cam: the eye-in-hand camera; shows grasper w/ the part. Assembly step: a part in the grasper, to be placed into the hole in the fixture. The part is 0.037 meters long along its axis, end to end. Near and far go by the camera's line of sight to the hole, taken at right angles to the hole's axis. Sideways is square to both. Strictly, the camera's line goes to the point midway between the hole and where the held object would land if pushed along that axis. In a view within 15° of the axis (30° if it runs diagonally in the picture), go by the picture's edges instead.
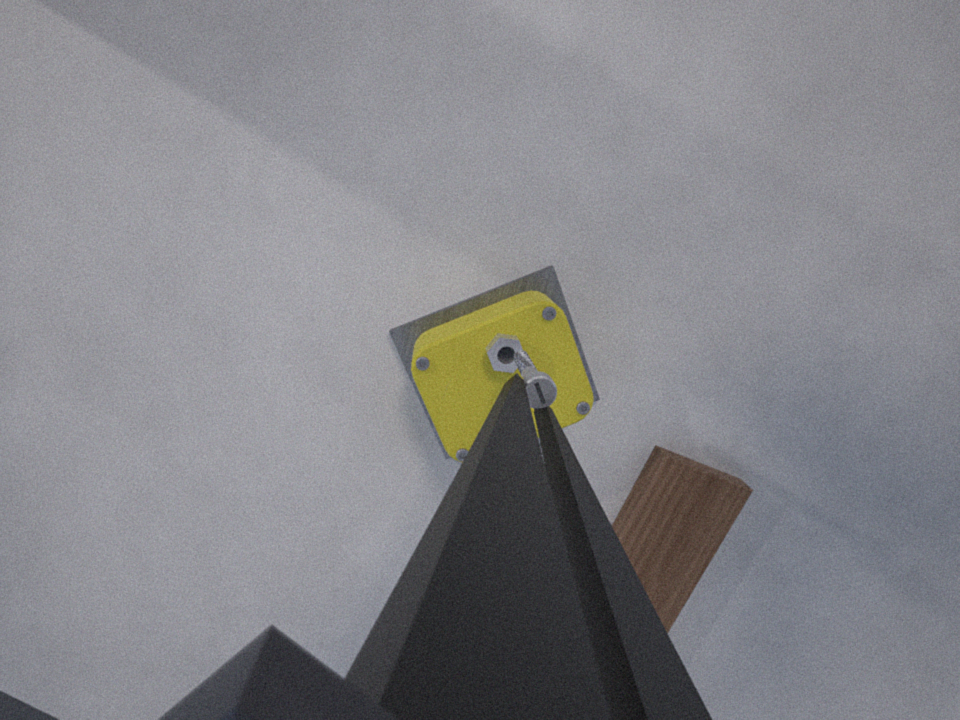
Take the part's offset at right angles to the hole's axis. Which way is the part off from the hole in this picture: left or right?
right
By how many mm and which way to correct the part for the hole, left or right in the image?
4 mm left
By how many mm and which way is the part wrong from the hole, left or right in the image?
4 mm right
